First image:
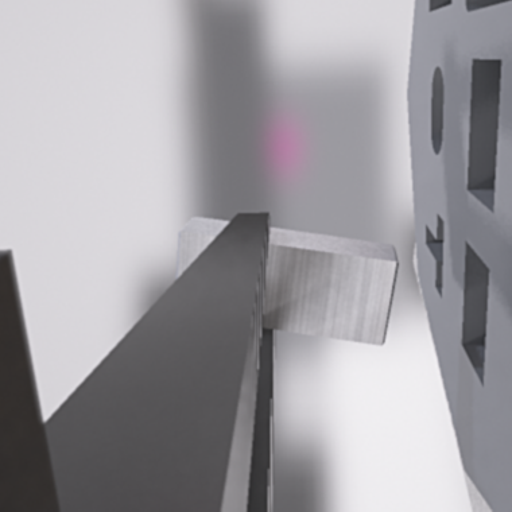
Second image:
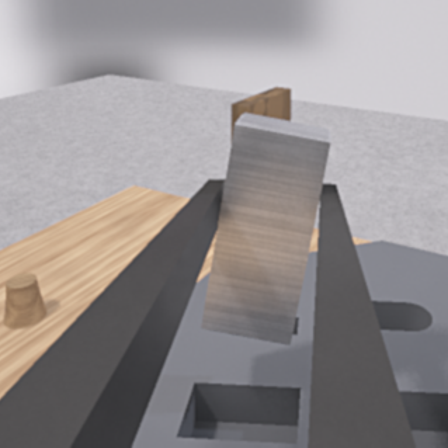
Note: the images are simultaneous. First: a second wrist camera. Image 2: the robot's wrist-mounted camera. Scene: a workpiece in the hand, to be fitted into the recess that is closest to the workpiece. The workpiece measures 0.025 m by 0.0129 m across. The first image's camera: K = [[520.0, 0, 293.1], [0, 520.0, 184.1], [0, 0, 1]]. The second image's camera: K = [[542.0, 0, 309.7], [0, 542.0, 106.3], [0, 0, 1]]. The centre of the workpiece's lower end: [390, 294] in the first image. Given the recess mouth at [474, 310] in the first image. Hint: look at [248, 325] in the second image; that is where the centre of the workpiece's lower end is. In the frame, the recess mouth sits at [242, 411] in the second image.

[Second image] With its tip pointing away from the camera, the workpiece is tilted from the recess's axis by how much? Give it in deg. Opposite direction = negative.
-2
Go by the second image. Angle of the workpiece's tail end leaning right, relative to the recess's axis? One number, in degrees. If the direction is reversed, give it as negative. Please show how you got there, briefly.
Tip at [248, 325]
50 mm back along its center line: [278, 159]
If it were straight, that would be at [248, 160]
The difference has a component of 30.4 px right
At about 3.76 px/mm, that's 30.4 / 3.76 = 8.1 mm
Its tail end leans asin(8.1 / 50) = 9° that way, so its tip points left
So: 9
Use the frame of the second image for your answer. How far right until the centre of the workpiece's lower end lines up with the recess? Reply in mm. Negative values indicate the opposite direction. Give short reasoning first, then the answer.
Tip at [248, 325], recess at [242, 411]
Gap along the axis ≈ 20.3 mm
Pushed straight in, it lands at [248, 385]
Its miss has a component of 6.2 px right
Scale that way ≈ 3.52 px/mm
Offset = 6.2 / 3.52 = 1.8 mm
So: -1.8
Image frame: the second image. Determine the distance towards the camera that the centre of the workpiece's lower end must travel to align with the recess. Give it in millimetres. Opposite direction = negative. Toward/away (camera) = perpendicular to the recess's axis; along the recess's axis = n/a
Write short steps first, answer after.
The second image: tip at [248, 325], recess at [242, 411]
The first image: tip at [390, 294], recess at [474, 310]
Let g be the gap along the axis, d the offset away from the second image's camera, and s the offset to the right in the second image
s ≈ 1.8 mm
In the second image it looks 21.4 mm out along the axis: 0.73 g + 0.69 d = 21.4
In the first image it looks 21.9 mm out along the axis: 0.96 g + 0.26 d - 0.09 s = 21.9
Solving: g = 20.4 mm, d = 9.4 mm
So: 9.4
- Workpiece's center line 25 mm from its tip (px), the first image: [301, 281]
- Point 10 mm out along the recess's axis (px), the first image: [435, 311]
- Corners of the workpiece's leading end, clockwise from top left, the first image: [395, 248], [398, 263], [385, 342], [382, 322]
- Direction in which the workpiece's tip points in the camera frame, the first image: [0.99, 0.13, -0.07]
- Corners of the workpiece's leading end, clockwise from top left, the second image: [212, 307], [290, 321], [287, 344], [203, 329]
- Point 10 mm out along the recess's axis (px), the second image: [242, 380]
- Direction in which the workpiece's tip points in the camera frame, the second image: [-0.18, 0.97, 0.18]
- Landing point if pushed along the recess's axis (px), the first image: [463, 293]
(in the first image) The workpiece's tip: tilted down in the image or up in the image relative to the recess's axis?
Down
